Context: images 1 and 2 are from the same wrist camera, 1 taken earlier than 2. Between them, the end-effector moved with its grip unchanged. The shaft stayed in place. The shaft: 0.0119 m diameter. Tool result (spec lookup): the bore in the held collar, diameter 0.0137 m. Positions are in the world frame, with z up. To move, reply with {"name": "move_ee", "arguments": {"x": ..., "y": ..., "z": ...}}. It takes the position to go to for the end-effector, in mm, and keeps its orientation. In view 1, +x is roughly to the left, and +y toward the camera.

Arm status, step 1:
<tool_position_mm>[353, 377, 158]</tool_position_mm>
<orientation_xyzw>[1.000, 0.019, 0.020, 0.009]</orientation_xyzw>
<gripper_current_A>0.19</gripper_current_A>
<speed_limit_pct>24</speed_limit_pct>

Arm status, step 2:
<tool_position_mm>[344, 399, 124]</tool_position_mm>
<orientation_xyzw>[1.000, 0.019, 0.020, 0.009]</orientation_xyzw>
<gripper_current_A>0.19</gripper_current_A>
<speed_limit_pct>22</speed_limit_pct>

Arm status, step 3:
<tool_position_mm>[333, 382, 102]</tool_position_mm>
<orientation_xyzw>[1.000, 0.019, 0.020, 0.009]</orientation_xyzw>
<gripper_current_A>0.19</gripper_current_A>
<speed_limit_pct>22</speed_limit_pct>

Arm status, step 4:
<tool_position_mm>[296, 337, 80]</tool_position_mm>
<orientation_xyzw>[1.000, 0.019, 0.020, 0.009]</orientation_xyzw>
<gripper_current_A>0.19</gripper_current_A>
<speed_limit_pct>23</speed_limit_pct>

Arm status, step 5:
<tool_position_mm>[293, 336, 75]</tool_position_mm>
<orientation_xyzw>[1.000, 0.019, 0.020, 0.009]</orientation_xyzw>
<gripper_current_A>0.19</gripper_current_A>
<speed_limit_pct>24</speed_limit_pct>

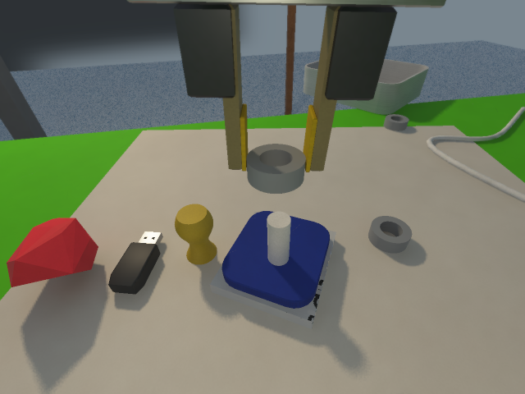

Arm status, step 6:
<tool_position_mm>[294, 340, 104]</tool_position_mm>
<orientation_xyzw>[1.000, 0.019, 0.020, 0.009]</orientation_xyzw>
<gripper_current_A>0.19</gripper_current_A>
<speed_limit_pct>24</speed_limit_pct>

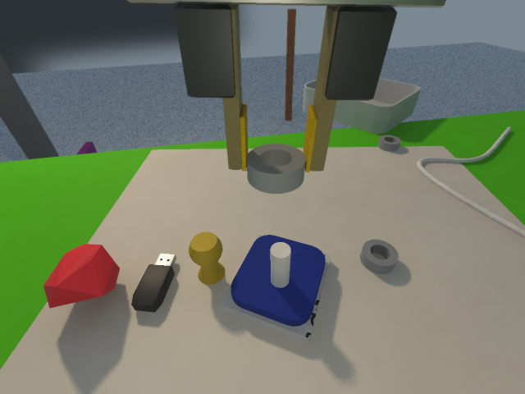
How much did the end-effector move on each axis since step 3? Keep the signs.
[-39, -42, 2]
